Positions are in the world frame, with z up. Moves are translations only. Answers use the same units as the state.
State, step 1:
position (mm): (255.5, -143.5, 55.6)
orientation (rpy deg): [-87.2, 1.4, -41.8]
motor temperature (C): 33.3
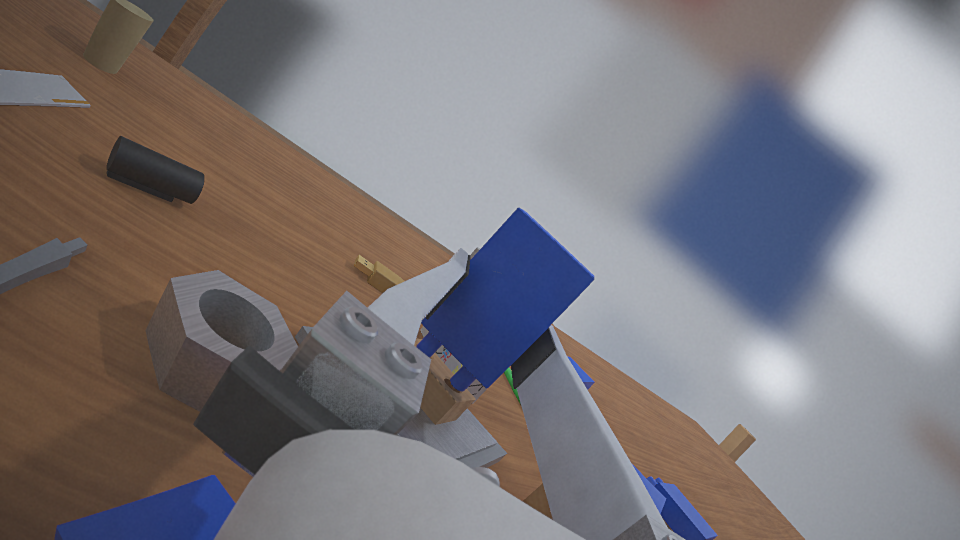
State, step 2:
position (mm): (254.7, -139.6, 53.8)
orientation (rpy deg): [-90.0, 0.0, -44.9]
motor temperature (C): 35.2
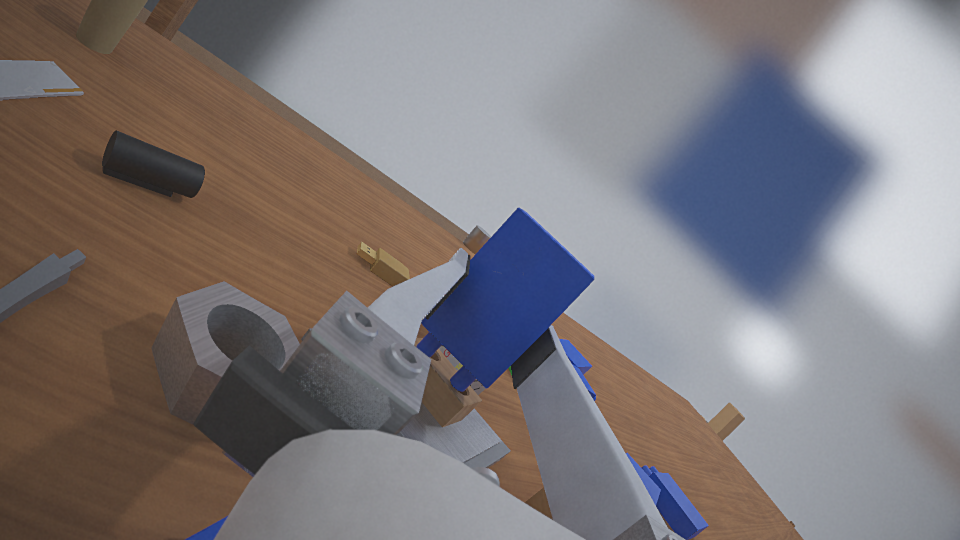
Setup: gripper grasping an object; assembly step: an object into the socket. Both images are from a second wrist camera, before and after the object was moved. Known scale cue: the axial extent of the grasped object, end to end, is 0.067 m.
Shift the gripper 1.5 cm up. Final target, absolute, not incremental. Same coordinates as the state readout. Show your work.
Now at (254.7, -139.6, 53.8)
Move by (0.0, 0.0, 15.0)
x: 254.7 + 0.0 = 254.7
y: -139.6 + 0.0 = -139.6
z: 53.8 + 15.0 = 68.8
Final answer: (254.7, -139.6, 68.8)
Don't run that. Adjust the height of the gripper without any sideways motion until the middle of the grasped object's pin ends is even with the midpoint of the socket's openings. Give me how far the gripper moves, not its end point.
(0.0, 0.0, -0.9)
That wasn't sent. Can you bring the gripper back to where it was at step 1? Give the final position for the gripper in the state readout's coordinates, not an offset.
(255.5, -143.5, 55.6)
